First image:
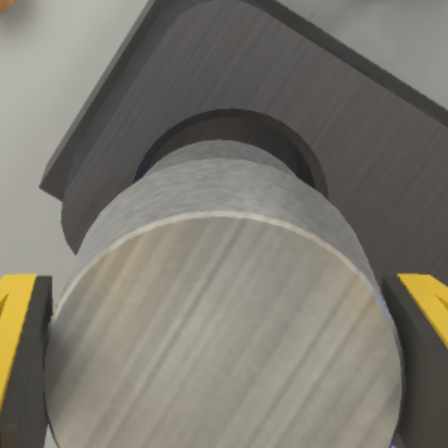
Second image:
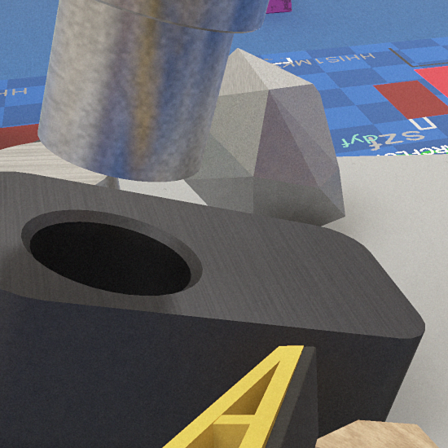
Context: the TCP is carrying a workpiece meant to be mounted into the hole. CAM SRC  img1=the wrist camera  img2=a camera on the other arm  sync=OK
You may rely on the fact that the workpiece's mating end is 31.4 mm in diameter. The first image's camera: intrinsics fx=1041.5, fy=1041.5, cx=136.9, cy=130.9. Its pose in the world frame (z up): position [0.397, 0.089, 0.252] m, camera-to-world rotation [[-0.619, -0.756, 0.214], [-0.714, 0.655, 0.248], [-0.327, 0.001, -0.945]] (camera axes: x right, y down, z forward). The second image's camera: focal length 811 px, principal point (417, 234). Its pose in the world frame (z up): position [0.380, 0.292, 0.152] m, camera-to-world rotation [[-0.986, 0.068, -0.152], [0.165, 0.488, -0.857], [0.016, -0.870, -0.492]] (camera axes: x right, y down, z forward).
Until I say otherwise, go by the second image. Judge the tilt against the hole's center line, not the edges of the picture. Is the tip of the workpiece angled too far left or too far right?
Too far right

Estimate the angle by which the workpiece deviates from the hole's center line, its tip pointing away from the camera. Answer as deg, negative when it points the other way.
3

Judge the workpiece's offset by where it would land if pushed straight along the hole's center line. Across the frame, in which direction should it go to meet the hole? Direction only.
right

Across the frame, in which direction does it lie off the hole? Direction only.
left

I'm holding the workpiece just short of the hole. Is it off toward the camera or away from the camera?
It's off toward the camera.

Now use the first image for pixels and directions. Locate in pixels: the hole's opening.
(229, 206)

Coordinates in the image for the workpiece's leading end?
(219, 232)

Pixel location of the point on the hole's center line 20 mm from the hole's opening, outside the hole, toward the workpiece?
(239, 240)

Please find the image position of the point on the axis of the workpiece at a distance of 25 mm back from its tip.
(219, 287)

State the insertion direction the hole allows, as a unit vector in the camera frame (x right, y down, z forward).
[0.00, -0.22, 0.98]

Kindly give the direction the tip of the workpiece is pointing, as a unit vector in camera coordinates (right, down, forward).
[0.08, -0.21, 0.97]

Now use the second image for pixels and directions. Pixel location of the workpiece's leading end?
(122, 146)

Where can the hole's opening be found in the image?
(116, 250)

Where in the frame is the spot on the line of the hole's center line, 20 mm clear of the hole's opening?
(140, 165)

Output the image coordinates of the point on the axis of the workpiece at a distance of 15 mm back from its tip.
(137, 76)

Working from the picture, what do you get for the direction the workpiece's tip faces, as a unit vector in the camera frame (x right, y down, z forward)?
[-0.32, 0.87, 0.37]

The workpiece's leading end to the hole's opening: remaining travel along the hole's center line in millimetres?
23.2 mm

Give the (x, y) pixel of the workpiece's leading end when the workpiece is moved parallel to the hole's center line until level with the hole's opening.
(95, 246)

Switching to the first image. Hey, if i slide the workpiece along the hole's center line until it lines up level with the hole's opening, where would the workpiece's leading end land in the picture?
(210, 194)
